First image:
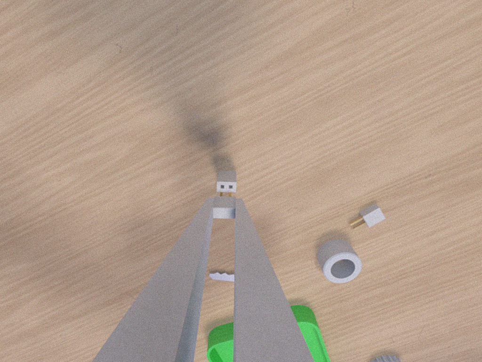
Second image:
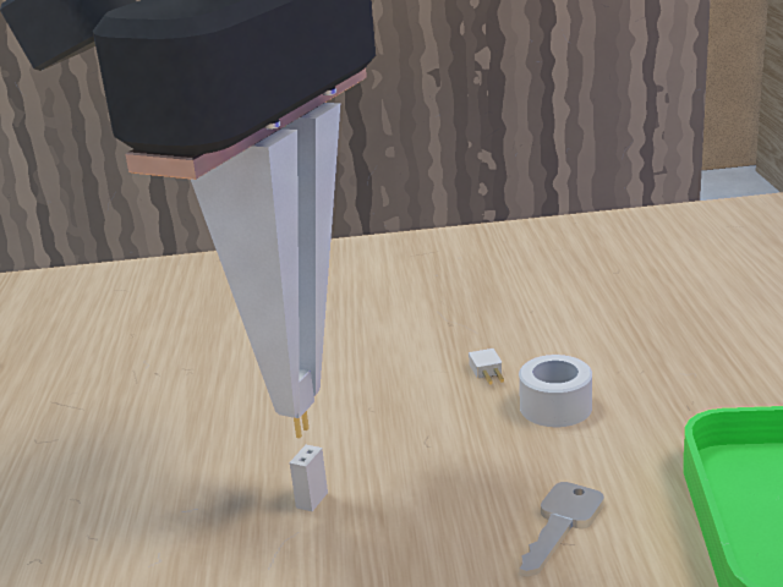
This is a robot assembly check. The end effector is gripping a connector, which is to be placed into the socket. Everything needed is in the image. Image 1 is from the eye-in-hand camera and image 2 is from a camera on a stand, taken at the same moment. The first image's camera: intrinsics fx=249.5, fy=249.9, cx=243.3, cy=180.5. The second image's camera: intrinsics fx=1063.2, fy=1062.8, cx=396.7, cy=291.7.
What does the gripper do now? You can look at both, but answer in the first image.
It's lined up and straight, so slide it straight in.

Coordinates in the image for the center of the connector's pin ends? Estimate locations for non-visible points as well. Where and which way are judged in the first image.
[225, 193]

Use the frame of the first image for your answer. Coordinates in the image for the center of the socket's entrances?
[226, 187]

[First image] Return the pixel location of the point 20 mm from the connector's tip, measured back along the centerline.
[224, 210]

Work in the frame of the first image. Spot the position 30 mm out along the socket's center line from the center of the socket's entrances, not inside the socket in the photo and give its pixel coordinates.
[224, 211]

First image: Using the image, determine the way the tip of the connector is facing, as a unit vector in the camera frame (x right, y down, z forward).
[-0.03, -0.38, 0.92]

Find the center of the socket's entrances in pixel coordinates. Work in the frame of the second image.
[305, 455]

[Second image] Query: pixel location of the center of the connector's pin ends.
[302, 433]

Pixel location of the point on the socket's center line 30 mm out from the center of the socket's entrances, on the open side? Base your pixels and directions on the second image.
[295, 382]

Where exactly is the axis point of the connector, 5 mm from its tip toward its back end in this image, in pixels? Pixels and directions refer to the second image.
[301, 421]

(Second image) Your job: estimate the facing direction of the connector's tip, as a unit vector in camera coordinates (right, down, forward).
[0.08, 0.90, 0.44]

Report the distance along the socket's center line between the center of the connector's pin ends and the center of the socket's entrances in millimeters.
9.3 mm

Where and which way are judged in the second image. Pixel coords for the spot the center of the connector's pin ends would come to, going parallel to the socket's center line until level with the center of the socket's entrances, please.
[305, 455]

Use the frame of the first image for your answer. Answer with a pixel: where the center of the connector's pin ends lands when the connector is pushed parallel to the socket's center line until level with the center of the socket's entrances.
[226, 187]
